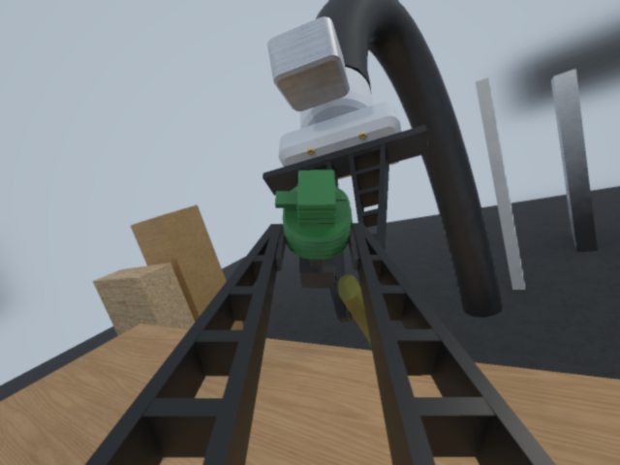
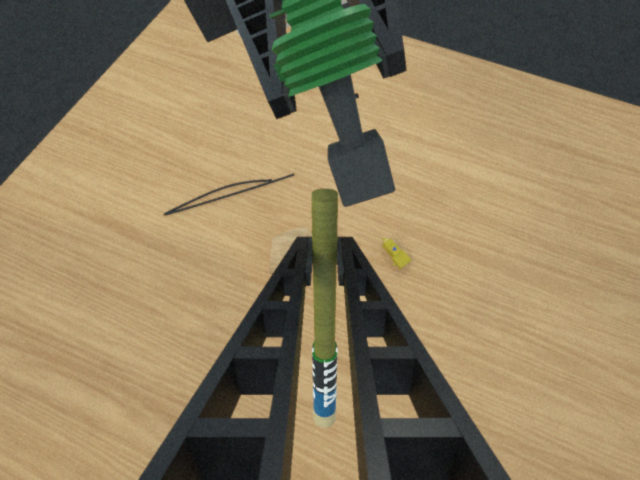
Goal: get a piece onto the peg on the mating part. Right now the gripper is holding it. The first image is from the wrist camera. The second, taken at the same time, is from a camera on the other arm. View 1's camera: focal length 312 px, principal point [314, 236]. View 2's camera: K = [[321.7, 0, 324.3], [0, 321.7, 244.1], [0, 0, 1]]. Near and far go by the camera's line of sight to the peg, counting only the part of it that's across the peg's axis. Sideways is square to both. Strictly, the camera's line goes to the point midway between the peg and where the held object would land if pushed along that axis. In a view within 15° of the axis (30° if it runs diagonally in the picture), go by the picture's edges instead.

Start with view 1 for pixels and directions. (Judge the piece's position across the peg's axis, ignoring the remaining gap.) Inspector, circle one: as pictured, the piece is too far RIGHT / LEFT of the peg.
Left
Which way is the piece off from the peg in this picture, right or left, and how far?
Left, 7 mm
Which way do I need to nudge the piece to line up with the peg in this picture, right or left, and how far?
Right, 7 mm
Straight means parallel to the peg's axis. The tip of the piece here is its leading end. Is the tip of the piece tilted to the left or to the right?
The tip is tilted to the left.
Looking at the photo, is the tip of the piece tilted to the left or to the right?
To the left.
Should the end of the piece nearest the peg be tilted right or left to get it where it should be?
right
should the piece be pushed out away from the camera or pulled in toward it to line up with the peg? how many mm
pulled in toward the camera, 12 mm
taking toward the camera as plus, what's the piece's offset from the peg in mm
-12 mm
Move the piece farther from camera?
No
